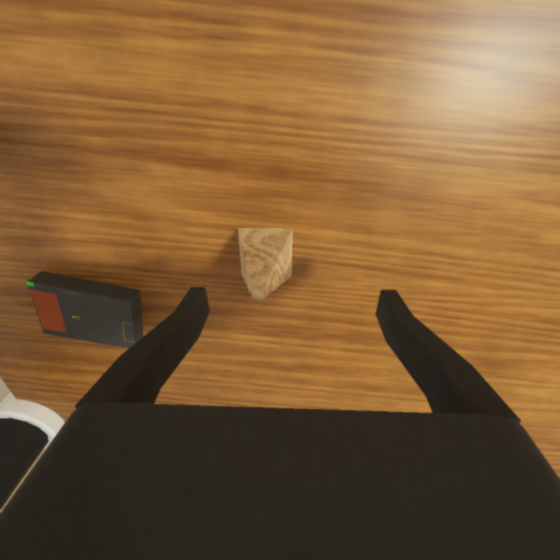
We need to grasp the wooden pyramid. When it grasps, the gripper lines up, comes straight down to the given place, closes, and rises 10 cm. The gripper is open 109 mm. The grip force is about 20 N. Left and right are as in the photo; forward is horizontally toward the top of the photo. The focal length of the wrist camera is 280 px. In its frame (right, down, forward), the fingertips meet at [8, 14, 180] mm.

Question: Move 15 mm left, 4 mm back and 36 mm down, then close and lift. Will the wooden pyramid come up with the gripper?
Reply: Yes.
